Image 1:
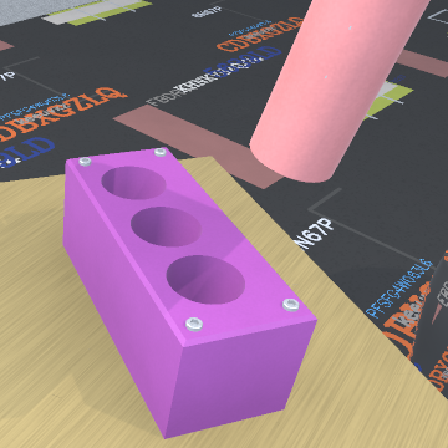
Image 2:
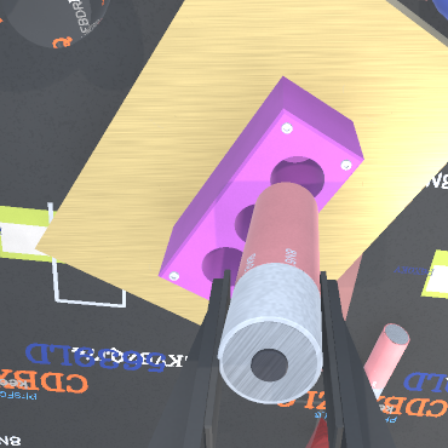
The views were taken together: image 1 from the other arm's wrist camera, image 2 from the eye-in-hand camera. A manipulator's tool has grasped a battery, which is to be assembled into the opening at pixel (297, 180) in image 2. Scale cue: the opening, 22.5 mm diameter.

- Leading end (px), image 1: (290, 158)
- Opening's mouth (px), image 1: (205, 278)
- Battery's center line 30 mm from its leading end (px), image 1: (350, 37)
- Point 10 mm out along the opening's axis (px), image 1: (211, 250)
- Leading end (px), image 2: (286, 211)
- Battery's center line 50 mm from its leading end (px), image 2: (276, 302)
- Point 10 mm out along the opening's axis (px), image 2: (298, 193)
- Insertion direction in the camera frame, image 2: [-0.04, -0.44, 0.90]
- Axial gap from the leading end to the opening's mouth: 40.8 mm
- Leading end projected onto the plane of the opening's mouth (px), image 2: (285, 152)
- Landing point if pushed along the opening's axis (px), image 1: (254, 288)
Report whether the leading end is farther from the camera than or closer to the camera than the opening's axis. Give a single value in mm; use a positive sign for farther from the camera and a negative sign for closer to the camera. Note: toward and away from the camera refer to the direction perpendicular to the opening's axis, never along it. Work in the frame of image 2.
-13.0
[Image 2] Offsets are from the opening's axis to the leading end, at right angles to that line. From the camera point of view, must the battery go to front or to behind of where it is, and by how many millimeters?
To behind, 13.0 mm
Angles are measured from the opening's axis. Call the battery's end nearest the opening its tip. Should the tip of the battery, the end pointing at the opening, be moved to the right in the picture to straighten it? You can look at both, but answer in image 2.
No
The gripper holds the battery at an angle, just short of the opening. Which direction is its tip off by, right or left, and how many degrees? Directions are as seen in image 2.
Right, 3 degrees
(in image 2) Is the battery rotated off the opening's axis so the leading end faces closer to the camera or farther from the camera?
Farther
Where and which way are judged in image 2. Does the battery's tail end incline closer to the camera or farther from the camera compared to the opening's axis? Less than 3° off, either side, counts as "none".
Closer
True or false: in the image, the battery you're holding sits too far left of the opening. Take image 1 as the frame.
False
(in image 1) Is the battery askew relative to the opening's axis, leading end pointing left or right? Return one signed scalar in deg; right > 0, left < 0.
-10
